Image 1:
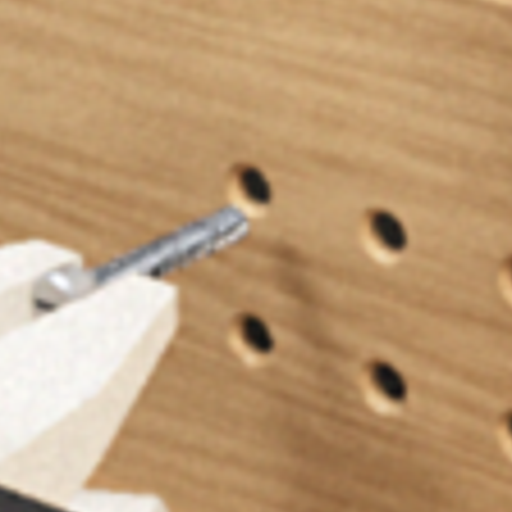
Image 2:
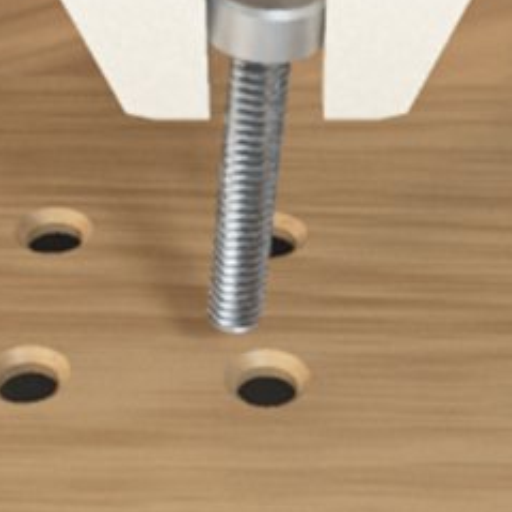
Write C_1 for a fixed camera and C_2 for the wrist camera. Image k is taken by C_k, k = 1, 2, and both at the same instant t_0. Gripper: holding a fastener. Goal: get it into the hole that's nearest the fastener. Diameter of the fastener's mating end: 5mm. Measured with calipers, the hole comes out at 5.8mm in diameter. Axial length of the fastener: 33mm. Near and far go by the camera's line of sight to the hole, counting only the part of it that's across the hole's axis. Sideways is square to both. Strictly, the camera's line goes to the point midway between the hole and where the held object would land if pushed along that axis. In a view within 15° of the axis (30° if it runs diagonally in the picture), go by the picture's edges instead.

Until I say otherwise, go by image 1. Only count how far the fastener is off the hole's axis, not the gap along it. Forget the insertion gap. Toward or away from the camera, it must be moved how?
Away from the camera
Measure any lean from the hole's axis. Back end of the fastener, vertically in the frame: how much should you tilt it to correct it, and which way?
2.6°, down
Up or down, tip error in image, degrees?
Down 2.6°
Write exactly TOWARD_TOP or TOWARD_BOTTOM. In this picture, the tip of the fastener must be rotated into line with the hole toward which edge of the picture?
TOWARD_TOP
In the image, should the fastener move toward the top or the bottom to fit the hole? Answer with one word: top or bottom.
top
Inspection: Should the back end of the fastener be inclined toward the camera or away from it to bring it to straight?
The back end should be inclined 3.6° toward the camera.
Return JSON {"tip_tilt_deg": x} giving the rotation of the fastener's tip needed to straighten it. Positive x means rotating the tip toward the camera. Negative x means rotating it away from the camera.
{"tip_tilt_deg": -3.6}
